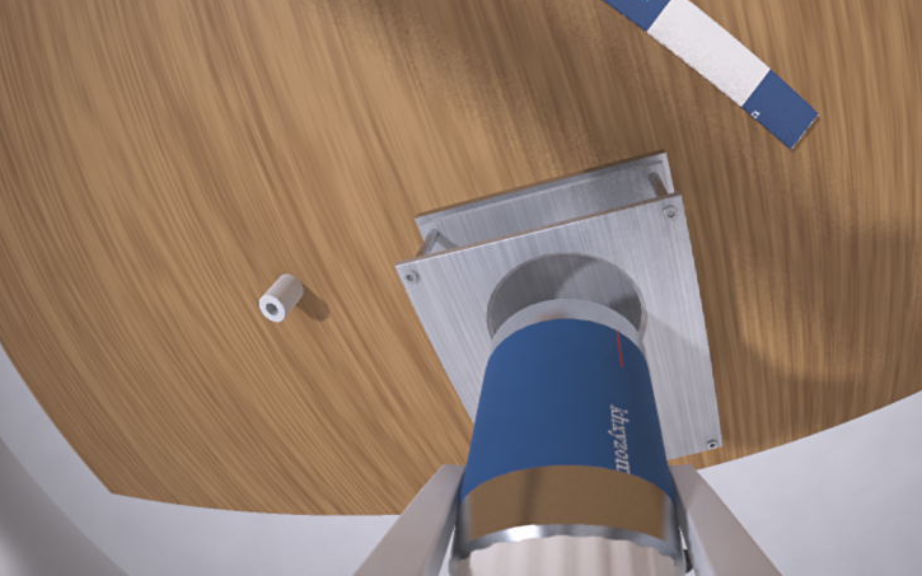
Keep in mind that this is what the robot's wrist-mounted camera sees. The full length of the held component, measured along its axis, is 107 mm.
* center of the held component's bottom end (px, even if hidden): [567, 360]
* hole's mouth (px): [566, 323]
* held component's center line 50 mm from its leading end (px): [567, 460]
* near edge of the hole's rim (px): [566, 256]
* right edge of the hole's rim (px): [642, 322]
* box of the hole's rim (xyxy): [491, 257, 642, 379]
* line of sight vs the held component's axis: 40°
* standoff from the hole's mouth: 16.2 mm
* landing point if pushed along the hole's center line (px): [567, 335]
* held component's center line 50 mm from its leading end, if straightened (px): [567, 460]
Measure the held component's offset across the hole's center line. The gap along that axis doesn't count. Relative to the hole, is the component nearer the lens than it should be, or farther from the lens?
Farther
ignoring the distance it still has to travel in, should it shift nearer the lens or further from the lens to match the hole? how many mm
nearer the lens, 6.3 mm
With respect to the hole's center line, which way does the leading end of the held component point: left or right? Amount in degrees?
0°
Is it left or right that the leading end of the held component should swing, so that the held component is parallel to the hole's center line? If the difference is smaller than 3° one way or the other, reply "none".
none
